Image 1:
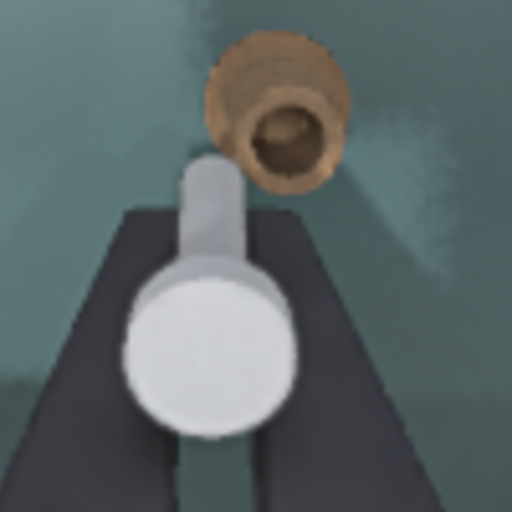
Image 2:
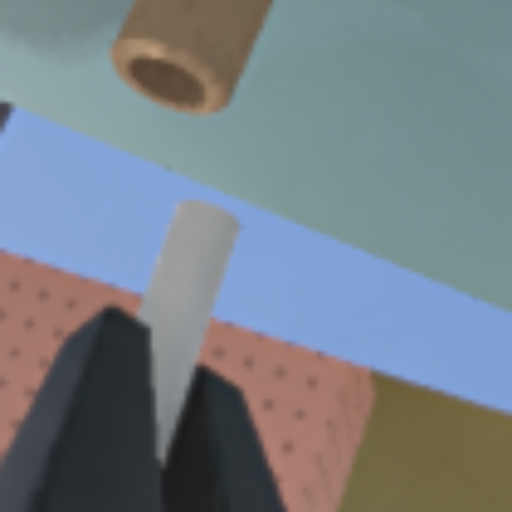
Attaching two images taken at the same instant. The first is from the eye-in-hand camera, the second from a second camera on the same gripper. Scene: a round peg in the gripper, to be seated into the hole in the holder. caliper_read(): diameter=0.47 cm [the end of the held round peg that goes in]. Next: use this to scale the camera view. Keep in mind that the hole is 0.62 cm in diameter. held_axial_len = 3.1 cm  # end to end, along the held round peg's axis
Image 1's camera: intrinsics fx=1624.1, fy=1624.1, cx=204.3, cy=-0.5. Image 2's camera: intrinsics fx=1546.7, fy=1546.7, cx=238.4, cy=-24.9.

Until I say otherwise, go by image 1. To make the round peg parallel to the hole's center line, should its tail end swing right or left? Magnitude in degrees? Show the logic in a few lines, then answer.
Tip at [212, 184]
30 mm back along its center line: [210, 352]
If it were straight, that would be at [229, 320]
The difference has a component of 18.5 px left
At about 16.8 px/mm, that's 18.5 / 16.8 = 1.1 mm
Its tail end leans asin(1.1 / 30) = 2° that way, so its tip points right
Final answer: right, 2 degrees
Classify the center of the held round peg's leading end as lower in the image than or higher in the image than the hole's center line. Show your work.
Tip at [212, 184], hole at [289, 141]
Gap along the axis ≈ 7.3 mm
Pushed straight in, it lands at [209, 160]
Its miss has a component of 18.2 px toward the bottom of the picture
Scale that way ≈ 11.86 px/mm
Offset = 18.2 / 11.86 = 1.5 mm
Final answer: lower
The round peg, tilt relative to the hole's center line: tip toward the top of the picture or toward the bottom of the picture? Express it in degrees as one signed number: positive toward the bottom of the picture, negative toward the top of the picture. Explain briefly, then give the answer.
Tip at [212, 184]
30 mm back along its center line: [210, 352]
If it were straight, that would be at [229, 320]
The difference has a component of 32.6 px toward the bottom of the picture
At about 16.06 px/mm, that's 32.6 / 16.06 = 2.0 mm
Its tail end leans asin(2.0 / 30) = 4° that way, so its tip points toward the top of the picture
Final answer: -4
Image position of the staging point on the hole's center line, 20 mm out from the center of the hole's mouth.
[311, 211]
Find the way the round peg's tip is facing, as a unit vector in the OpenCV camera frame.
[0.01, -0.22, 0.97]
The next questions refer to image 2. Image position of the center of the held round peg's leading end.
[208, 217]
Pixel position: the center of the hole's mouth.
[167, 81]
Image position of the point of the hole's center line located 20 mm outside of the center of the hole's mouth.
[48, 338]
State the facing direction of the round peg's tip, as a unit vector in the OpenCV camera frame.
[0.29, -0.80, 0.53]
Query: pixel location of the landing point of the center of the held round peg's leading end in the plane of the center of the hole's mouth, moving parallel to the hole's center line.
[246, 128]
